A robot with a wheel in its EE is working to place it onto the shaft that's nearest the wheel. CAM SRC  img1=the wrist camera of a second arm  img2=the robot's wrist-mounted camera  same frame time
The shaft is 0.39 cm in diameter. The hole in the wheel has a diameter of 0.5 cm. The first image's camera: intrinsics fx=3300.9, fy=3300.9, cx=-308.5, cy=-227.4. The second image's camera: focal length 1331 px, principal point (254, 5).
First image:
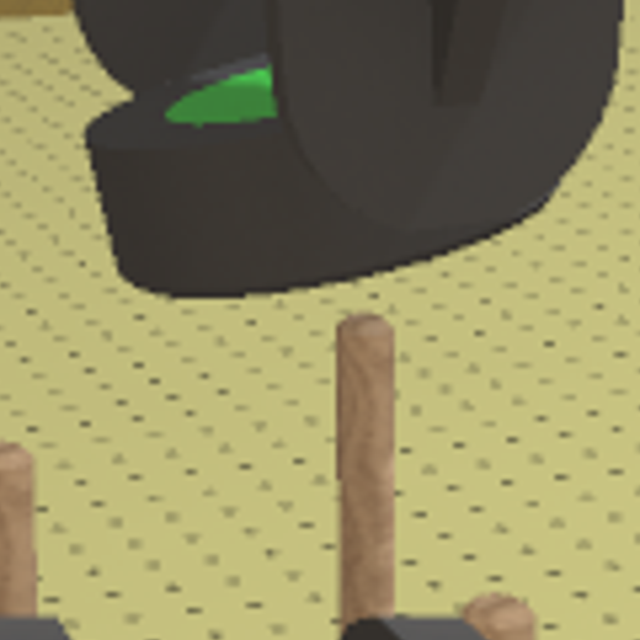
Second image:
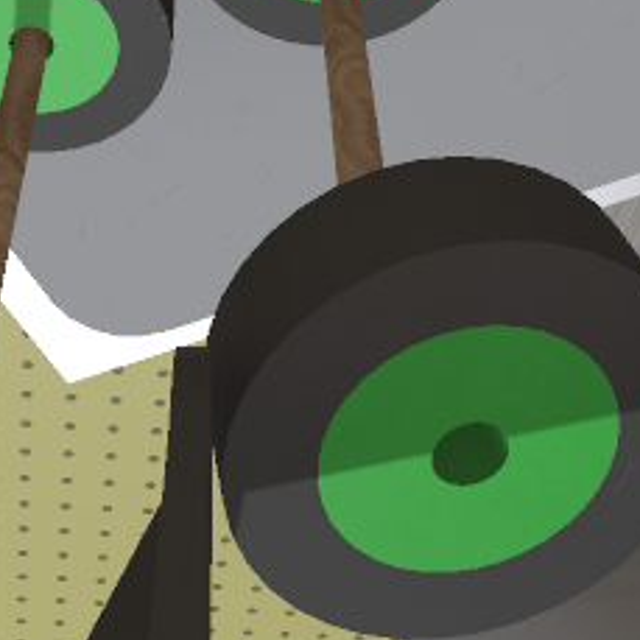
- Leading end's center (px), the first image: (339, 230)
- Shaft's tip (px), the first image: (364, 318)
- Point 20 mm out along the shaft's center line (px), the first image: (361, 30)
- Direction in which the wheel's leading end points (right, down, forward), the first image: [0.25, 0.97, 0.05]
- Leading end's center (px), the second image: (424, 347)
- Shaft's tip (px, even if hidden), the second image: (374, 292)
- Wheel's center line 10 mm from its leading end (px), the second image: (468, 448)
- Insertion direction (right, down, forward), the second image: [-0.01, -0.56, 0.83]
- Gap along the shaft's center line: 5.4 mm
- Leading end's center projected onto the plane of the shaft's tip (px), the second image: (415, 289)
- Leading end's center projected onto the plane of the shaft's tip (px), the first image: (340, 306)

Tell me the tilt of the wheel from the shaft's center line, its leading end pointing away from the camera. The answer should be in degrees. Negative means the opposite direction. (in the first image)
-2.3

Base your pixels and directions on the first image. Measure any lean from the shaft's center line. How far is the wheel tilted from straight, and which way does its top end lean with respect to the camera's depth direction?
2.3 degrees, top end away from the camera

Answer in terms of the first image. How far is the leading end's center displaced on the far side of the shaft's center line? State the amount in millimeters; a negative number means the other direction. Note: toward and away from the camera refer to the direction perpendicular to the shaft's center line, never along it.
2.5

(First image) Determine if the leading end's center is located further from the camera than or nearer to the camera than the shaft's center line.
Further

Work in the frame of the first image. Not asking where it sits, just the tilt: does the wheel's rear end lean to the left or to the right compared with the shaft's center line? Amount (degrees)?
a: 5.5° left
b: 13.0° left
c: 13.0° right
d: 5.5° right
b

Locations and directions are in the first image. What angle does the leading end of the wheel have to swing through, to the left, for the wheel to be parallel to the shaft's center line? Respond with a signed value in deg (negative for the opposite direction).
13.0

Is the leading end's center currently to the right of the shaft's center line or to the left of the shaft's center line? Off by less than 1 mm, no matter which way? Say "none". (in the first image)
Left

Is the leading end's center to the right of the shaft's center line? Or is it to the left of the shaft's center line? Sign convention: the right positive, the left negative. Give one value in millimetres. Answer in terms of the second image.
3.0

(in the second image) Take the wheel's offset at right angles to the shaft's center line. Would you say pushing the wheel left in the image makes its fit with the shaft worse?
No
